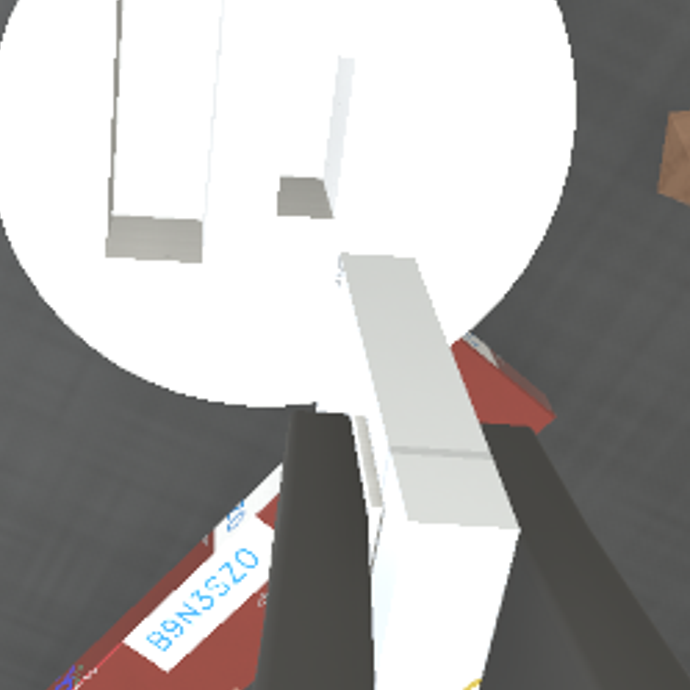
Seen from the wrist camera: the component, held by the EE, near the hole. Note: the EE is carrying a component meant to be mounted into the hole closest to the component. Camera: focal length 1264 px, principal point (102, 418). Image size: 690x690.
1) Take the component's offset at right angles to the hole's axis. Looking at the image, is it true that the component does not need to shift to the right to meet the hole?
No
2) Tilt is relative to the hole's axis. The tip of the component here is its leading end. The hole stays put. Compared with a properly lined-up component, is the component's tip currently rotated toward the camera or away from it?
The tip is rotated 2° toward the camera.
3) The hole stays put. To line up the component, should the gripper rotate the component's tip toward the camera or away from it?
Rotate the tip 2° away from the camera.
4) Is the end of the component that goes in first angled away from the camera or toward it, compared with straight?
toward
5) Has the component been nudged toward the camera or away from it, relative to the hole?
Away from it
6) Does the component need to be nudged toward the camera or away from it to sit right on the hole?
Toward it
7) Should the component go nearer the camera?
Yes
